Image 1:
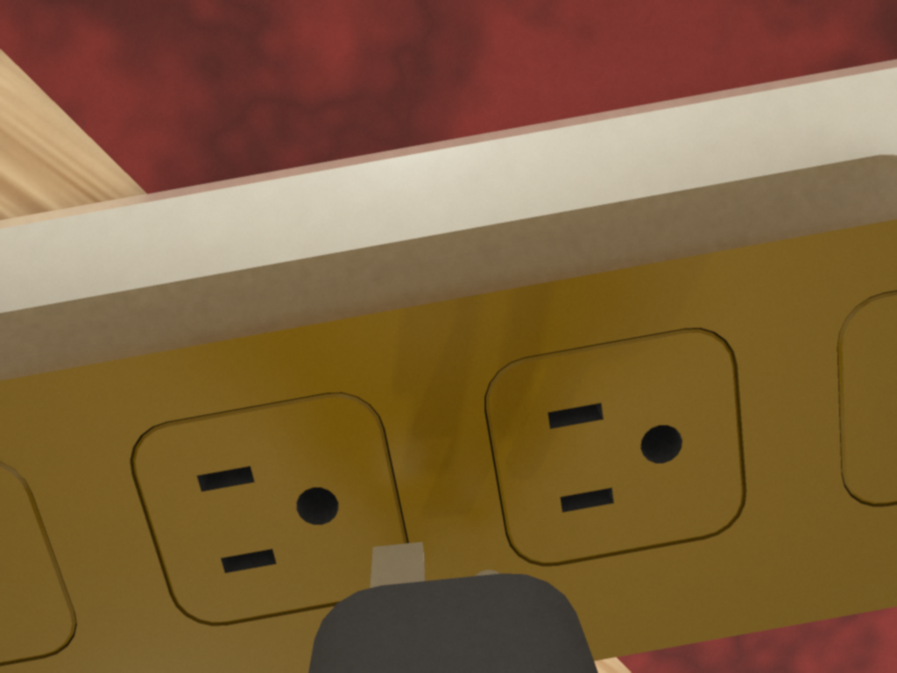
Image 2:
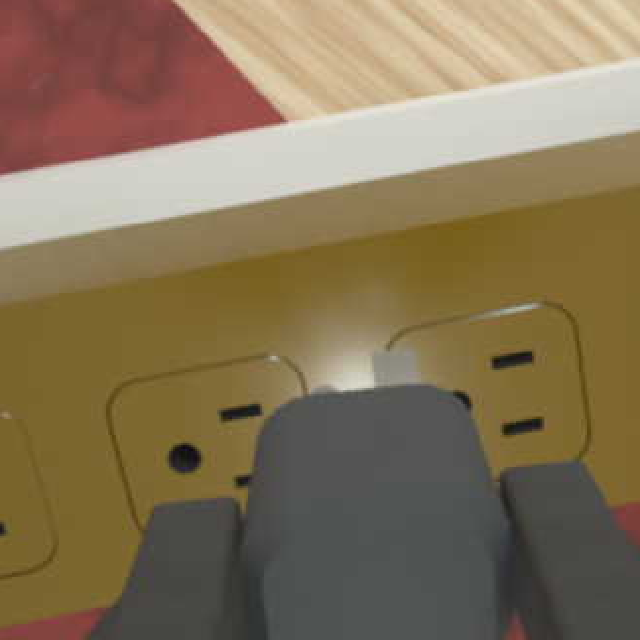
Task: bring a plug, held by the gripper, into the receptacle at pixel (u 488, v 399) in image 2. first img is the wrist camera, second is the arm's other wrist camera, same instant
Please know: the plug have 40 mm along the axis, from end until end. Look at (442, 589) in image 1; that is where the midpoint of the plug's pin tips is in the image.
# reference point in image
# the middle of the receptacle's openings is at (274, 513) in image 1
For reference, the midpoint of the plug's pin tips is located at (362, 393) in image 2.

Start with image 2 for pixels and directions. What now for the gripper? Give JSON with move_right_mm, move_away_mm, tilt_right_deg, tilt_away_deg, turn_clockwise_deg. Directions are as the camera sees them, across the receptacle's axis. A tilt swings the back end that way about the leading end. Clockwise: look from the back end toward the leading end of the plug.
{"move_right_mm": 19.7, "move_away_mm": 12.4, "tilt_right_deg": 1, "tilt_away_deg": -3, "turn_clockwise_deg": -5}
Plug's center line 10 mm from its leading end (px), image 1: (446, 633)
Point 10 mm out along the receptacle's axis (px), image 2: (503, 430)
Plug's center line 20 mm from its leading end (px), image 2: (369, 477)
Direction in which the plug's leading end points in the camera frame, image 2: [-0.05, -0.23, 0.97]
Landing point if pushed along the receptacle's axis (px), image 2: (359, 367)
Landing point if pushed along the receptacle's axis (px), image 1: (439, 552)

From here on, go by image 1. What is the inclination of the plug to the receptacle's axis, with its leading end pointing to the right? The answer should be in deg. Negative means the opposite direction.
0

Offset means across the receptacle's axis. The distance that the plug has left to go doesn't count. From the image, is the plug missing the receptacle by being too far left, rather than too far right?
No

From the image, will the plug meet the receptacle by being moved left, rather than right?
Yes
